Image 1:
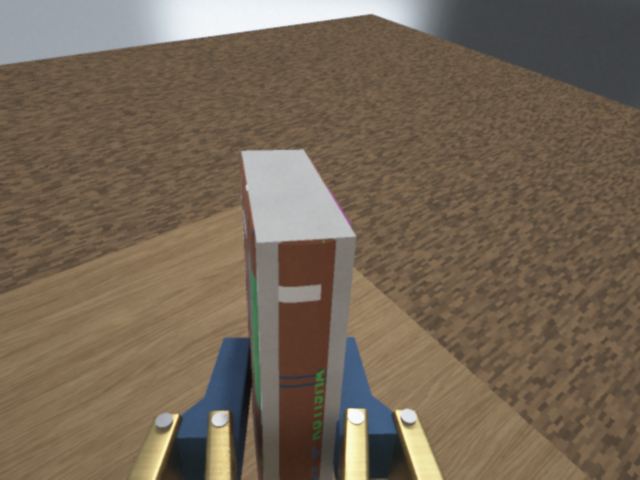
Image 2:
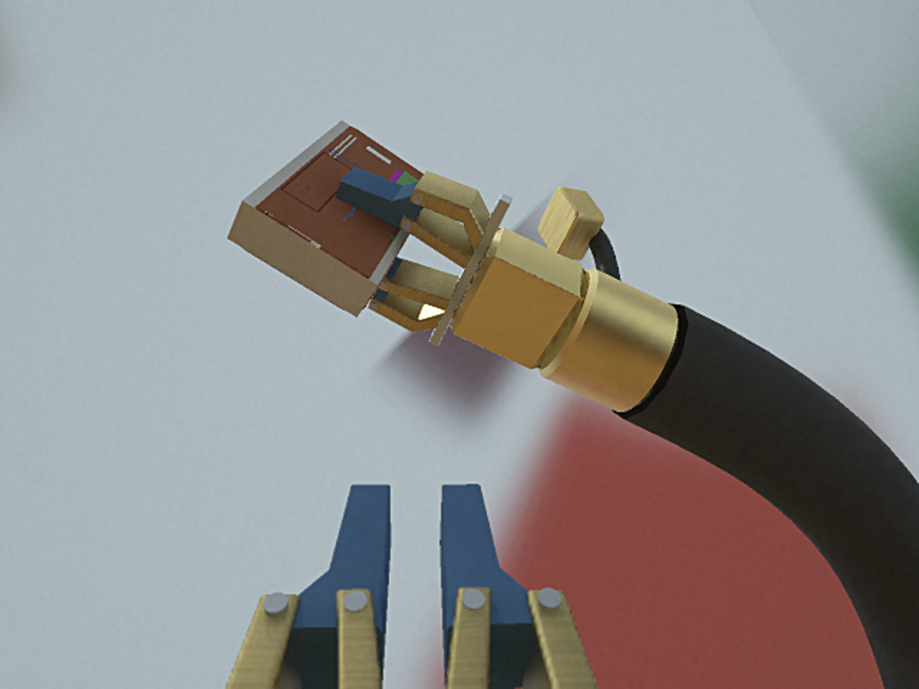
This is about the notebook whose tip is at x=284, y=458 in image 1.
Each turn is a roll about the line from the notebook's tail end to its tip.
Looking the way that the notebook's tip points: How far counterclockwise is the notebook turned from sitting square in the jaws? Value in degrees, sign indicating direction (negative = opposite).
+8.9
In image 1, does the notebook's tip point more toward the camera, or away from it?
away
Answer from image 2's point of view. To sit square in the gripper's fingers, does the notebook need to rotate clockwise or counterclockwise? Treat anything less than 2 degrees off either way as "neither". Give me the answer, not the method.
counterclockwise
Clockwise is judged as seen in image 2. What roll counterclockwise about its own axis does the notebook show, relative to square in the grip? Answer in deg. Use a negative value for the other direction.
-8.9
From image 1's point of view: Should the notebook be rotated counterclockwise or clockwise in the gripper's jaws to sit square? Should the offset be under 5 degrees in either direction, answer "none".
clockwise
